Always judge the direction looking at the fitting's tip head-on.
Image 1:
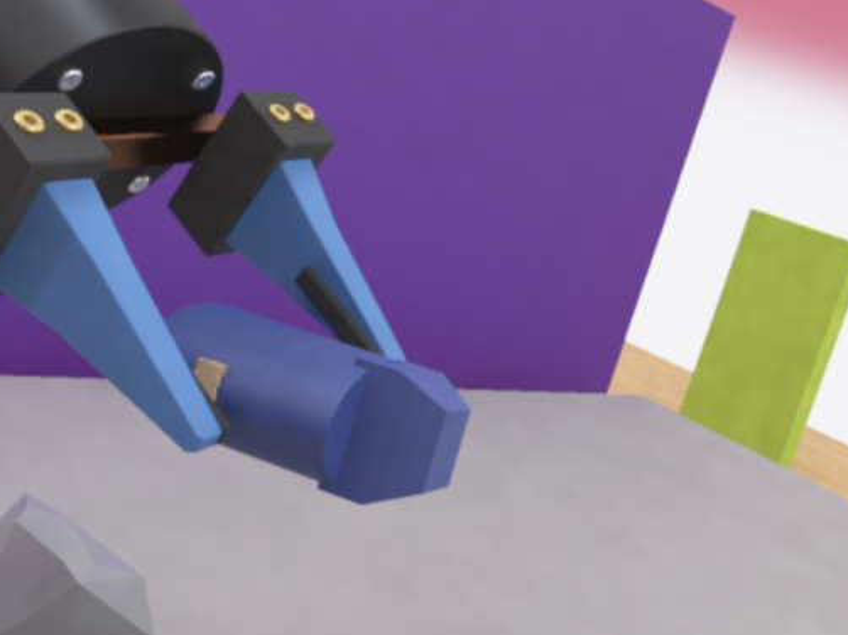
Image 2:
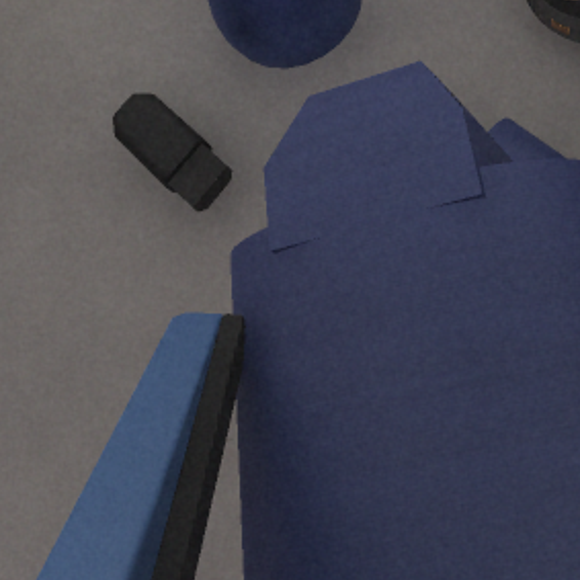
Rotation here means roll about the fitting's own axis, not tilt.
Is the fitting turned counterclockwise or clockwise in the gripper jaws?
clockwise
